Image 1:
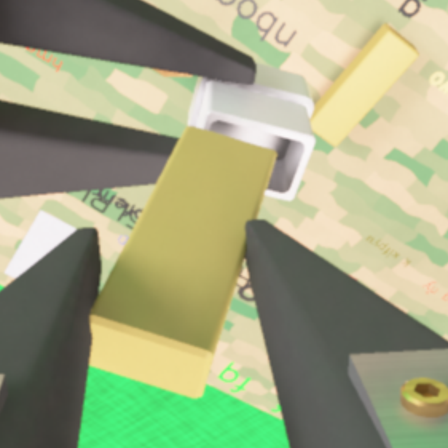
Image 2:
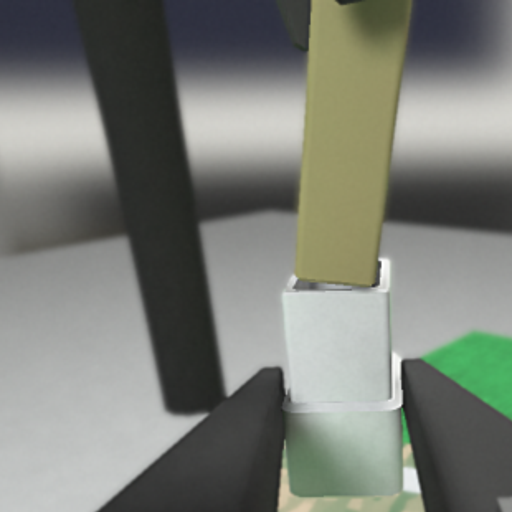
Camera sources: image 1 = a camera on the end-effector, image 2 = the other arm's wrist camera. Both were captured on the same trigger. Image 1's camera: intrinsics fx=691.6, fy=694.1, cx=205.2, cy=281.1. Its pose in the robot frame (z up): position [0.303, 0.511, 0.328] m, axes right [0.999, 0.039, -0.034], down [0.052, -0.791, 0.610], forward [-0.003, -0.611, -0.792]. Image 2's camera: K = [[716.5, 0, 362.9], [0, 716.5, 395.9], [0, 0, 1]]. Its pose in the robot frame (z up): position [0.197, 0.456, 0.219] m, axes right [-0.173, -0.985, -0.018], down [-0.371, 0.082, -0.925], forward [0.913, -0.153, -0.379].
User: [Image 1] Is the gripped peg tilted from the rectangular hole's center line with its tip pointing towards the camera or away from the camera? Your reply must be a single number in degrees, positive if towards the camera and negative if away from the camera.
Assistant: 6
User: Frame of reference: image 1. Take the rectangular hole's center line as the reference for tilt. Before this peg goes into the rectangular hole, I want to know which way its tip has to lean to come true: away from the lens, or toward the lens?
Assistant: Away from the lens
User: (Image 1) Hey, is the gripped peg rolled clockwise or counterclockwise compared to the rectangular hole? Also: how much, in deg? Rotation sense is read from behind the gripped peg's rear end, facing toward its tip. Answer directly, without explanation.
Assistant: 3 degrees counterclockwise
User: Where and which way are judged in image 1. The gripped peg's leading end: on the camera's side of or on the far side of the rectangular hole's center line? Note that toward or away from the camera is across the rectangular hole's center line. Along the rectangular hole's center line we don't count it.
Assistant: camera's side
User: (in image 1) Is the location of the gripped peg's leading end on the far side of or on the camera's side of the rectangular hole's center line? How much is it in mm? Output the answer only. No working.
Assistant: 1.8 mm to the camera's side
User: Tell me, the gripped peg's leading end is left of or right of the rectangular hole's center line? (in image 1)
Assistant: left
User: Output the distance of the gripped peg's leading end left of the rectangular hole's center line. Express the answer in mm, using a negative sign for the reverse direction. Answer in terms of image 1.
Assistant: 5.2
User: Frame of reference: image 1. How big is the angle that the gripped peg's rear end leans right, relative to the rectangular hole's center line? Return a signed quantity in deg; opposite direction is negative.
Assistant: -13
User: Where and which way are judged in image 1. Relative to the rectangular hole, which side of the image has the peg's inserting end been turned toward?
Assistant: Right
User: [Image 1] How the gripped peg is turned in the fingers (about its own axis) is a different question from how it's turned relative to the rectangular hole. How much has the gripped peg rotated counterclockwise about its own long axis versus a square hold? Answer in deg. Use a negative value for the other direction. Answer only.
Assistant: -11
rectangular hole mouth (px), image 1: (251, 158)
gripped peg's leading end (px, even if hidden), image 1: (227, 158)
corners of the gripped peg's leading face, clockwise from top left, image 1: (190, 126), (273, 150), (262, 189), (183, 165)
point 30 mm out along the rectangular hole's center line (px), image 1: (256, 232)
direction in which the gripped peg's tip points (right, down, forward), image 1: [0.24, -0.66, 0.71]
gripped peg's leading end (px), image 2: (335, 260)
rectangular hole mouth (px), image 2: (340, 273)
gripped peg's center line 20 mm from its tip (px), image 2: (348, 124)
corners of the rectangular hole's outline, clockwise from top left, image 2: (307, 262), (381, 259), (379, 287), (290, 290)
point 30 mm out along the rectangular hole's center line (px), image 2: (329, 71)
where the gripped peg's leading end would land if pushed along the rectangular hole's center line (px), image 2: (336, 281)
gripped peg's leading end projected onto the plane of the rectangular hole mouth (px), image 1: (227, 151)
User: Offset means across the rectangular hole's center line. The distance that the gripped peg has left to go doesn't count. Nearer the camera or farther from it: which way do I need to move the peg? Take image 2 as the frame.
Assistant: Farther from it.
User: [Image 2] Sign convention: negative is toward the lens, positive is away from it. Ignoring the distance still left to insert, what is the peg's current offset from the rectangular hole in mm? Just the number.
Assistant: -5.5
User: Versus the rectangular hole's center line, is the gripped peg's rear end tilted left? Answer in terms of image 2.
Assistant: no
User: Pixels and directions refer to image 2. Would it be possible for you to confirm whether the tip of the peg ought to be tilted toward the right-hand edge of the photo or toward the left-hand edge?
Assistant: It ought to be tilted toward the right-hand edge.
